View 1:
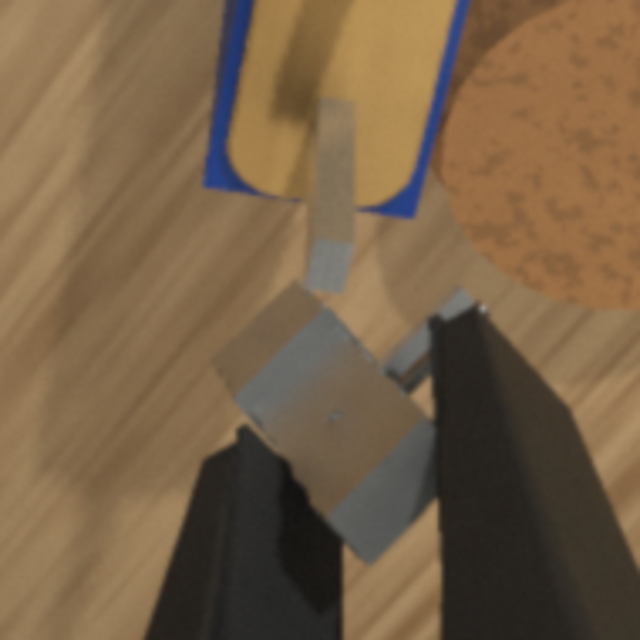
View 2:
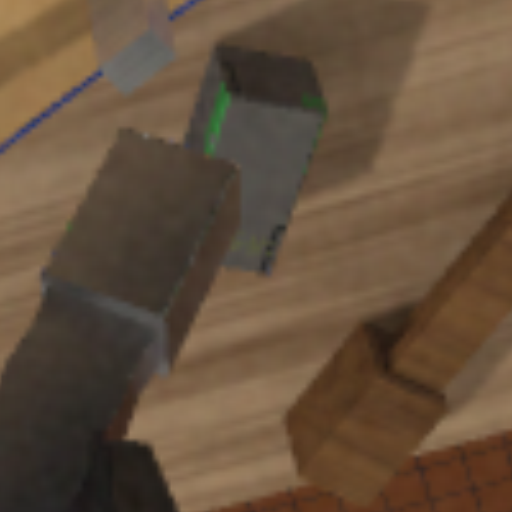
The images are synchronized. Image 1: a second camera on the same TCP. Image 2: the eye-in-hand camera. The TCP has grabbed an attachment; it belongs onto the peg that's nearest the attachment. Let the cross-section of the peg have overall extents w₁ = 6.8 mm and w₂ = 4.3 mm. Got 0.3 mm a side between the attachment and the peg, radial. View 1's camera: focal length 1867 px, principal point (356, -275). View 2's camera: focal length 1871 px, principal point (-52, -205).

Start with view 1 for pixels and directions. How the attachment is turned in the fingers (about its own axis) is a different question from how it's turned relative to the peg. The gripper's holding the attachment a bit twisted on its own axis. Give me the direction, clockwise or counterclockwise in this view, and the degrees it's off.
Counterclockwise, 7°
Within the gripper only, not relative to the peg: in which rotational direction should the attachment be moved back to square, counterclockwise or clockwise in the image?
Clockwise
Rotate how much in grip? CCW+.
-7°
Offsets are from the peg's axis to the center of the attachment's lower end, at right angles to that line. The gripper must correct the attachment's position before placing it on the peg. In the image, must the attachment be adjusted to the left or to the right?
To the right
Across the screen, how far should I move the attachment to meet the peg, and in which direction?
4.4 mm to the right
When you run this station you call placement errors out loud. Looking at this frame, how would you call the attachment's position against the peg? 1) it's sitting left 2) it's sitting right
1
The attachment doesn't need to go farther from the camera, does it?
Yes, it does.
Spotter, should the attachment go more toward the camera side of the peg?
No
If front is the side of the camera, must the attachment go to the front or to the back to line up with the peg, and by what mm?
To the back, 0.8 mm.
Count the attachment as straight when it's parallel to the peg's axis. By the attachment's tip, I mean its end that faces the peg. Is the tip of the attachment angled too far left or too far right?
Too far left
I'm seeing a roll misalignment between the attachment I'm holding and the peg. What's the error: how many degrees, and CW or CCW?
40° CW
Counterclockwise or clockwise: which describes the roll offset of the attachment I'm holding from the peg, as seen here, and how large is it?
Clockwise, 40°.
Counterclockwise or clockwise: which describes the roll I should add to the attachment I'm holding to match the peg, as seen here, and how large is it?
Counterclockwise, 40°.
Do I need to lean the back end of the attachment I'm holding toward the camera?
No.
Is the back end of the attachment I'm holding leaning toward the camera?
Yes.
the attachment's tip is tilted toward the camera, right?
no
